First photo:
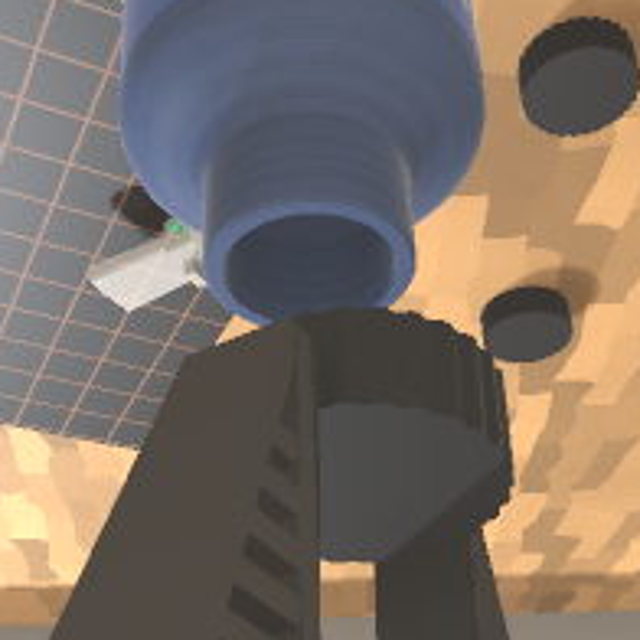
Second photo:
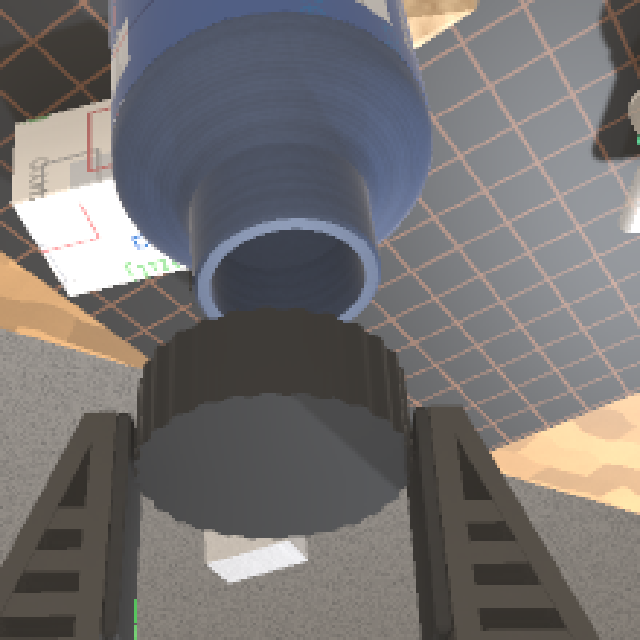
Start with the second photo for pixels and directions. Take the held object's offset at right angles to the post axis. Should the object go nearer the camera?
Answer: No

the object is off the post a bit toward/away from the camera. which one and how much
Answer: toward, 7.1 mm

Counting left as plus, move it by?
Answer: -3.6 mm

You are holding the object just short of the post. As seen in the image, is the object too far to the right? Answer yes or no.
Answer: No

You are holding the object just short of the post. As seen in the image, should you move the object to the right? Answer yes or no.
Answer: Yes

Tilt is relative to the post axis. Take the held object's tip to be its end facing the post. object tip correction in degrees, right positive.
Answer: -4

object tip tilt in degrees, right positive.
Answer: 4

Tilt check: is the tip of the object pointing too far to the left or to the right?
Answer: right
